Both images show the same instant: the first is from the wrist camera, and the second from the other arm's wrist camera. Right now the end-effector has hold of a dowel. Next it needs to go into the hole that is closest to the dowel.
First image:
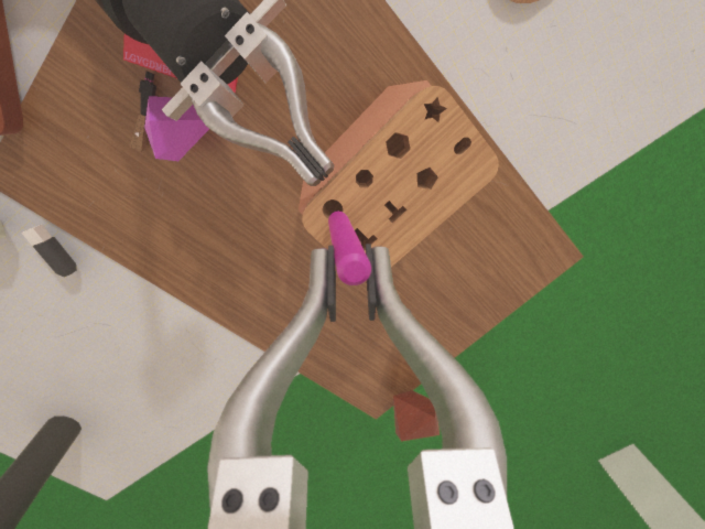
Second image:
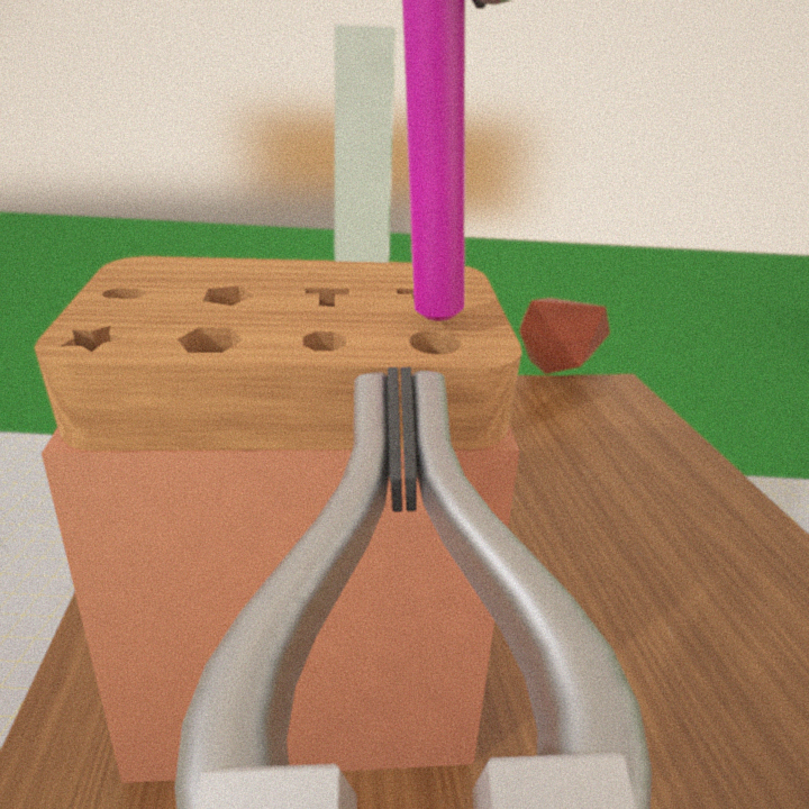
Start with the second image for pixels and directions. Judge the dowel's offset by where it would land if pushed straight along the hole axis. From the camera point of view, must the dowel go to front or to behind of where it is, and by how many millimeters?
To front, 6 mm

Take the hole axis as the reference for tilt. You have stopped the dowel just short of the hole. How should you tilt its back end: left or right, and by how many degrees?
Right, 6°

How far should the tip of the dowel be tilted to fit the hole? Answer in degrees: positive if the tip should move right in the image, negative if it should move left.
-6°
